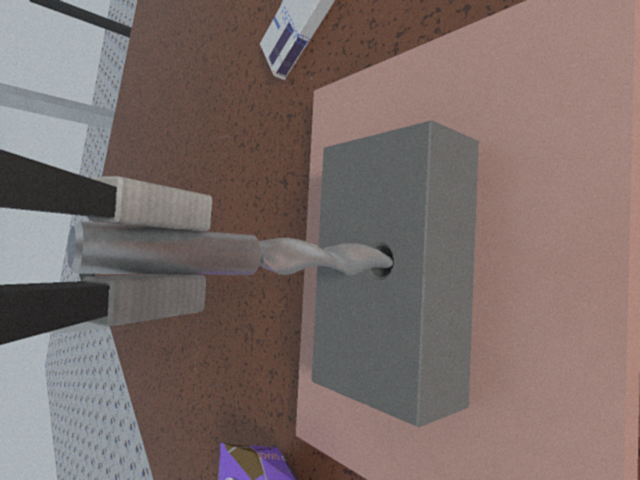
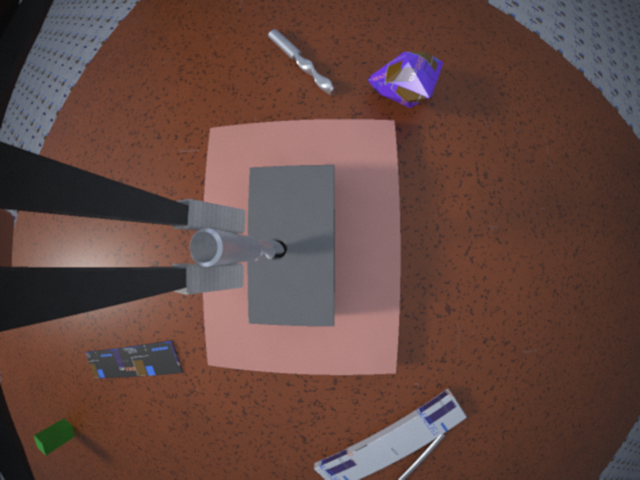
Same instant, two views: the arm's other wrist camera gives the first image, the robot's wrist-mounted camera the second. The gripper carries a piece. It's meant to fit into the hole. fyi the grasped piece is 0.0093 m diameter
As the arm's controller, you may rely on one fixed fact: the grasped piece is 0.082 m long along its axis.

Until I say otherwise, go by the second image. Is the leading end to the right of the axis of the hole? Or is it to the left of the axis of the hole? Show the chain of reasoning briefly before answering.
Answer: Leading end at (275, 249), hole at (277, 249)
Gap along the axis ≈ 0.2 mm
Pushed straight in, it lands at (275, 249)
Its miss has a component of 1.9 px to the left
Scale that way ≈ 1.88 px/mm
Offset = 1.9 / 1.88 = 1.0 mm
=> left

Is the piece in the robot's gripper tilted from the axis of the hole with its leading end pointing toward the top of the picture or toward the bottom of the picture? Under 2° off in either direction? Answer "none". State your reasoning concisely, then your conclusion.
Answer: Leading end at (275, 249)
50 mm back along its center line: (245, 248)
If it were straight, that would be at (245, 248)
The difference has a component of 0.0 px toward the top of the picture
At about 2.9 px/mm, that's 0.0 / 2.9 = 0.0 mm
Its back end leans asin(0.0 / 50) = 0° that way
=> none
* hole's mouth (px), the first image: (378, 261)
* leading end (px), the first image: (381, 260)
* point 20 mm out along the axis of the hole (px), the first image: (330, 259)
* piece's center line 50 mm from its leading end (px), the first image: (234, 254)
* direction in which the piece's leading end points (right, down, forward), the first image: [0.76, 0.06, 0.65]
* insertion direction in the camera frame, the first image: [0.76, 0.06, 0.65]
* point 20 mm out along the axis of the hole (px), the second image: (268, 249)
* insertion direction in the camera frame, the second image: [0.06, 0.04, 1.00]
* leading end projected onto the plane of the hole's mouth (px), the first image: (381, 260)
